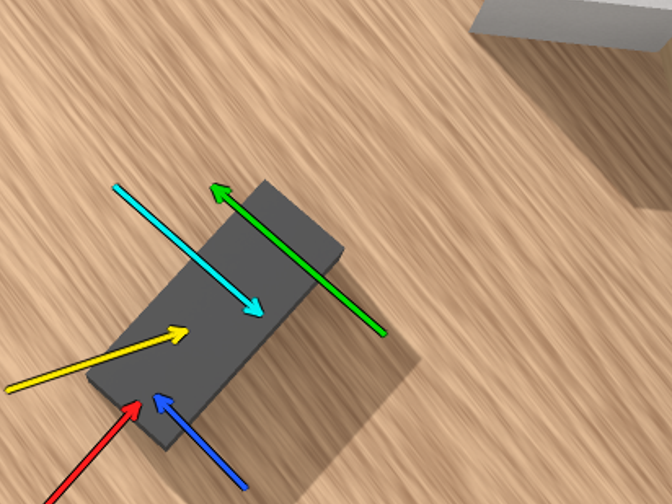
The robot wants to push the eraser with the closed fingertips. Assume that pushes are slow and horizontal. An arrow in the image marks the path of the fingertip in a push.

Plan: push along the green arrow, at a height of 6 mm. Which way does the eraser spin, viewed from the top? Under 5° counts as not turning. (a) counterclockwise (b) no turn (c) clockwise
a
